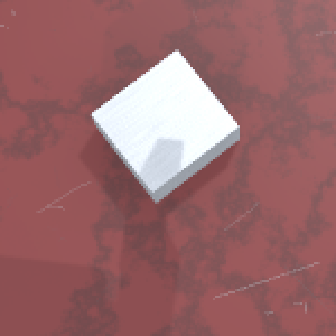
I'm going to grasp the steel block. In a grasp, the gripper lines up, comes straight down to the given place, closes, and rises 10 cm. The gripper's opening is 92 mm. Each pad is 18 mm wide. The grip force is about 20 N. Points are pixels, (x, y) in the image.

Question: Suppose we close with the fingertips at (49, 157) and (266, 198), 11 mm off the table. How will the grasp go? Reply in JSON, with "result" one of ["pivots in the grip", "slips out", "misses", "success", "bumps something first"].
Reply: {"result": "slips out"}
